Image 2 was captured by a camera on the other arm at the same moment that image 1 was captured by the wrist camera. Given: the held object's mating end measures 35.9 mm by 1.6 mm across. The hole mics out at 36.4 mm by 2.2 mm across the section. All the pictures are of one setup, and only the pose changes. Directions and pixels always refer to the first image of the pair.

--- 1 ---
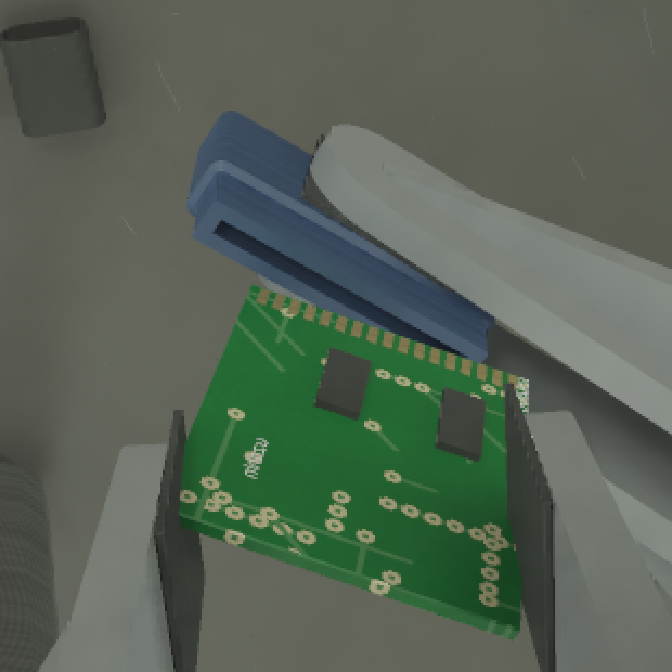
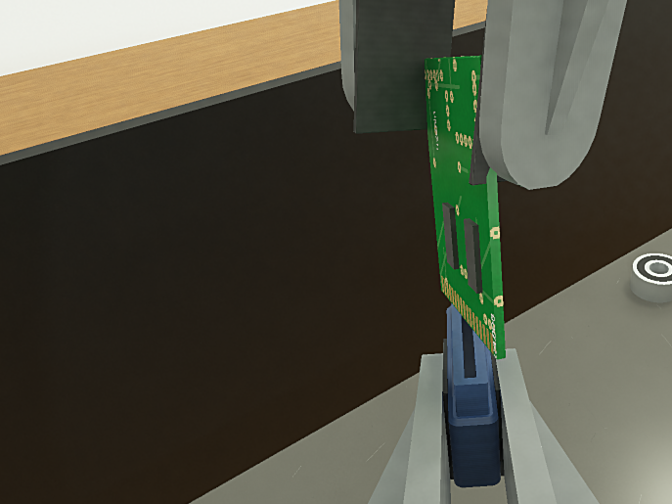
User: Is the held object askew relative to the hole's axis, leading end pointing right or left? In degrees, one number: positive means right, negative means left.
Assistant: +7
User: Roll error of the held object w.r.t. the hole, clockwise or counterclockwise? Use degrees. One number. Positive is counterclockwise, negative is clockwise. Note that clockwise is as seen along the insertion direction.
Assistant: +15
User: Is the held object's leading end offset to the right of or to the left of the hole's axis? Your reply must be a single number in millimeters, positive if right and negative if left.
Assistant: +5.5
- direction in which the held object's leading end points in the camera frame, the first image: [0.15, -0.48, 0.86]
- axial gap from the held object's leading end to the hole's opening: 4.6 mm

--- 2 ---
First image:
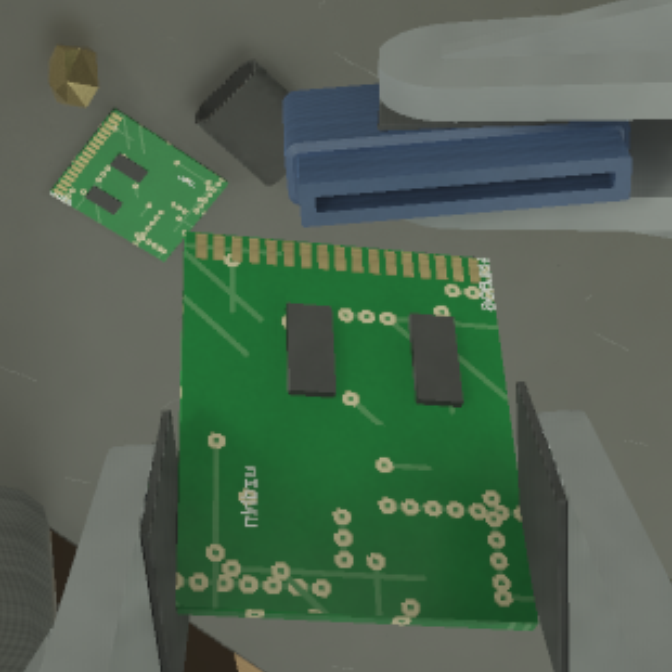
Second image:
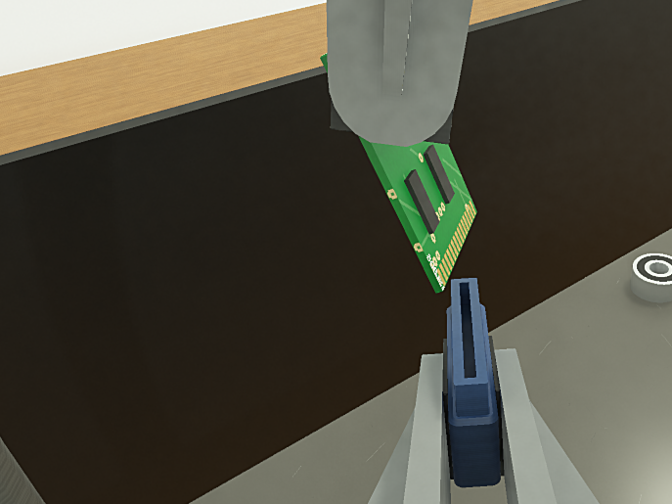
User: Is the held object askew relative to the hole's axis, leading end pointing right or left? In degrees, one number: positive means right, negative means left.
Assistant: +3
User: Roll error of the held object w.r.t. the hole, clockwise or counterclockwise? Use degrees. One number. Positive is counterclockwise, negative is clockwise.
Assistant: -14
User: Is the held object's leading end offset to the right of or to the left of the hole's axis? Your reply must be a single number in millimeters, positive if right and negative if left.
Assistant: -15.9
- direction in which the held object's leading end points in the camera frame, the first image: [-0.03, -0.81, 0.59]
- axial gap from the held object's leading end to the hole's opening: 9.4 mm

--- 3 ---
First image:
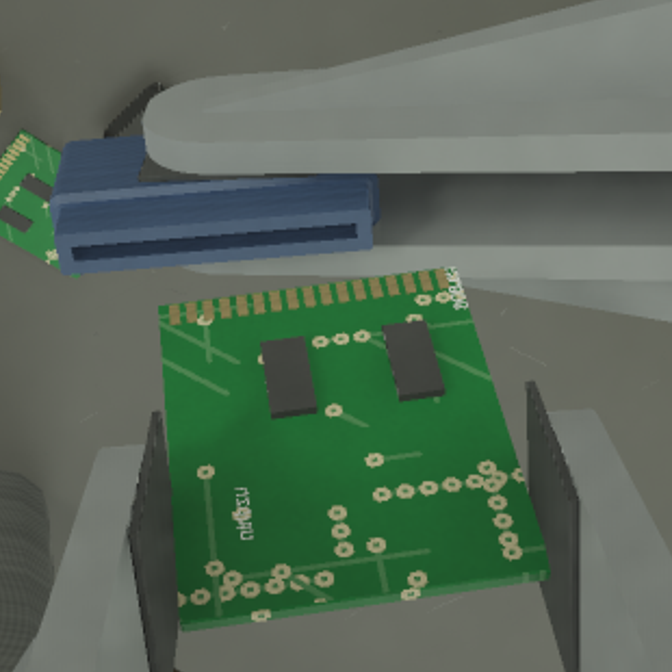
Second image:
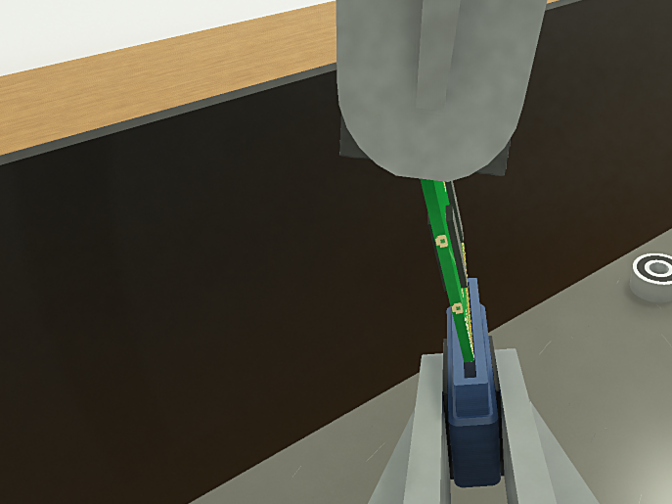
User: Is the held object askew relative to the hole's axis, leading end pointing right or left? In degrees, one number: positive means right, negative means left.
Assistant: -6
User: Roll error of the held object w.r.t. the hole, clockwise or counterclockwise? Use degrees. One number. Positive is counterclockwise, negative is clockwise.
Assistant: 0
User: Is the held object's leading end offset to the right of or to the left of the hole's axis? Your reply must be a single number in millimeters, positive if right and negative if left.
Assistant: +11.5
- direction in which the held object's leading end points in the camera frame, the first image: [-0.12, -0.66, 0.74]
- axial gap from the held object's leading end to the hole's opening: 12.6 mm
